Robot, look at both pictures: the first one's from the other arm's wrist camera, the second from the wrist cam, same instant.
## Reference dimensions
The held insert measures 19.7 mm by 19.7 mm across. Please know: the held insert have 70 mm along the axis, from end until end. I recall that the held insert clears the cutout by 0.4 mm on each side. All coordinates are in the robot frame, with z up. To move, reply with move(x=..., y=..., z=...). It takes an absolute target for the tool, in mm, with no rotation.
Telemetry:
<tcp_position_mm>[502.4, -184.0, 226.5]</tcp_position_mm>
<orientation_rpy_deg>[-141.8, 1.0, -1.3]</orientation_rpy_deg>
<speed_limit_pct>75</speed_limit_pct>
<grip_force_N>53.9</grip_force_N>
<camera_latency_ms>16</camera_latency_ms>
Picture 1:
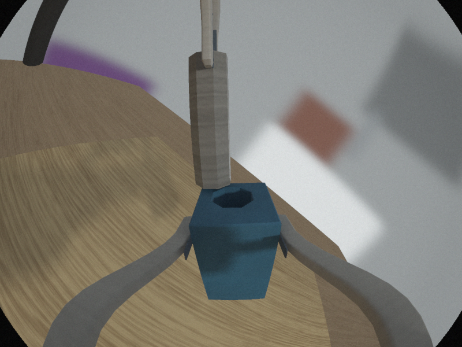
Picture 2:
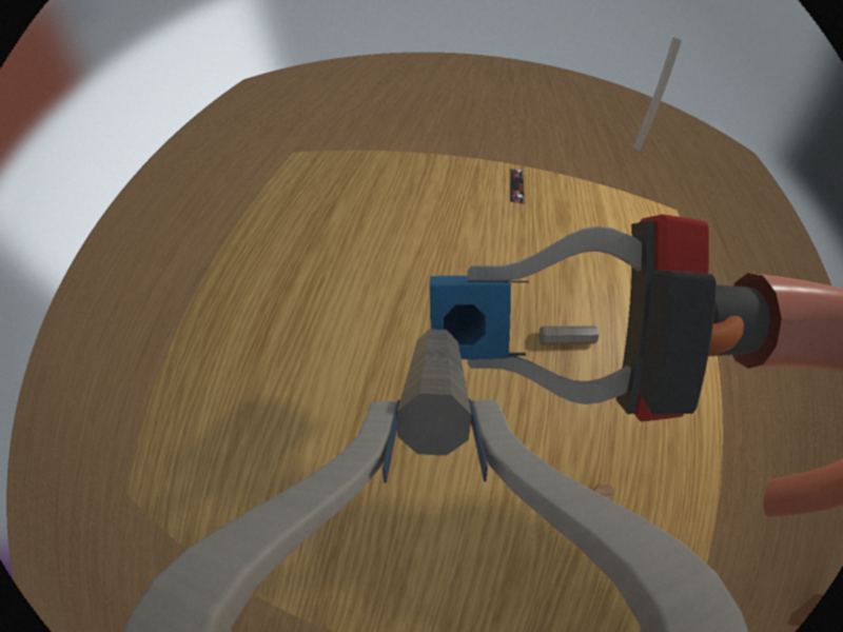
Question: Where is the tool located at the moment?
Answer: [502.4, -184.0, 226.5]
